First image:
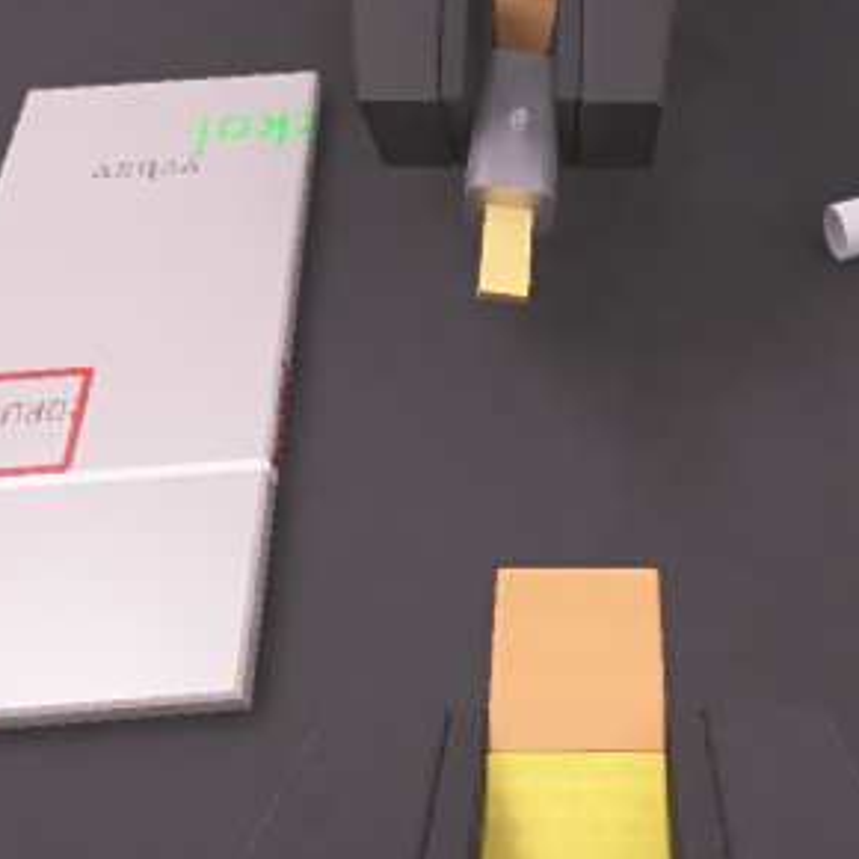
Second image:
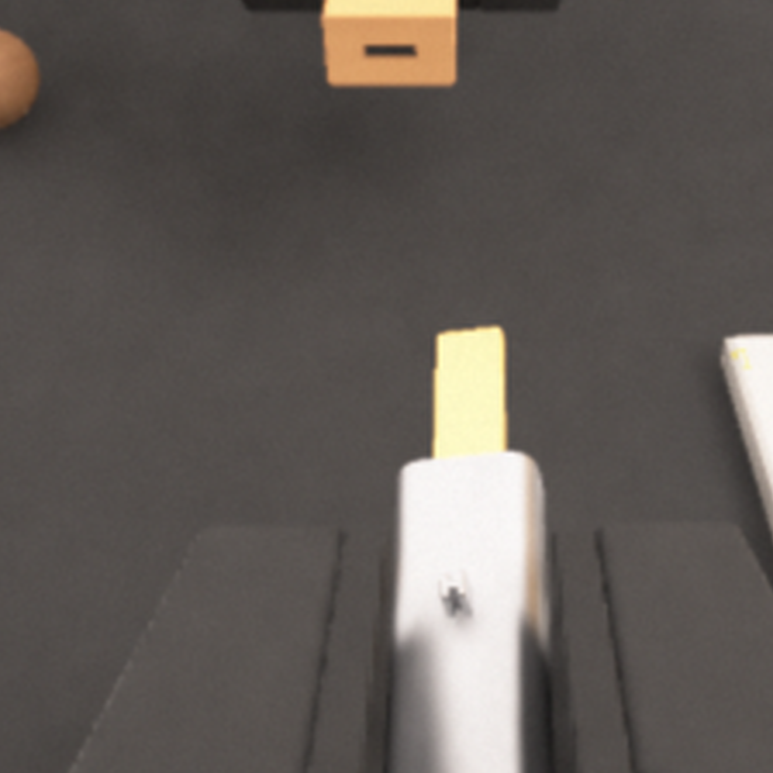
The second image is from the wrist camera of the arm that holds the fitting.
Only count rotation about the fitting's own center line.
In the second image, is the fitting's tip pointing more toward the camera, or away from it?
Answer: Away
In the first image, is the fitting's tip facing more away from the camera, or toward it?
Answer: Toward
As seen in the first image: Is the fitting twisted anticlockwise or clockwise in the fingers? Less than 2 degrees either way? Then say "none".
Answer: Clockwise
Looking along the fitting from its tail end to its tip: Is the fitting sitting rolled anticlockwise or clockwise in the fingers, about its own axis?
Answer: Anticlockwise
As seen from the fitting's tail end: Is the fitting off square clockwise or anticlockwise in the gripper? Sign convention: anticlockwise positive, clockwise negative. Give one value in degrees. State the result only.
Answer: 10.2
